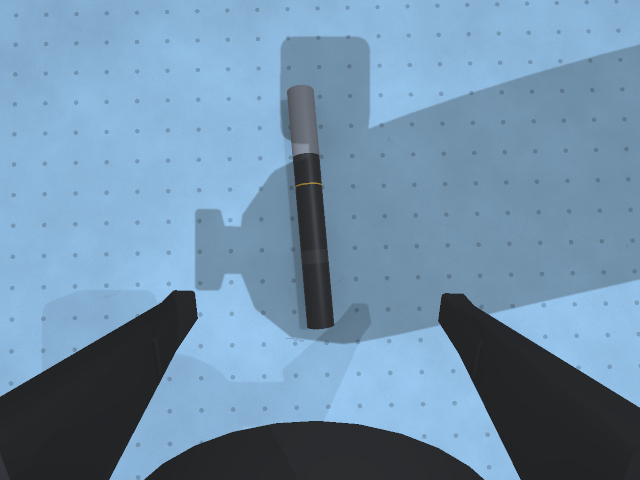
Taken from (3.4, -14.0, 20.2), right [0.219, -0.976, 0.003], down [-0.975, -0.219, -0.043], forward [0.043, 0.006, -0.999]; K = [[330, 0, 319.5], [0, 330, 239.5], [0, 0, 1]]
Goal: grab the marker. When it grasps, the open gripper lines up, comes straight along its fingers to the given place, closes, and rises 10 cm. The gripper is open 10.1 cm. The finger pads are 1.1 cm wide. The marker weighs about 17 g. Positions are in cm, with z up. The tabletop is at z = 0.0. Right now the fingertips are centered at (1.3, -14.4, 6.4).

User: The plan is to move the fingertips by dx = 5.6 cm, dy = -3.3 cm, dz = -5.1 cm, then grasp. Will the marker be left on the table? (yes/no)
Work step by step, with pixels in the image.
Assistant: Open fingertips: (307, 209) and (482, 211)
Their height above the table: 1.3 cm
Way in: a finger hits the marker at (306, 221).
Answer: yes
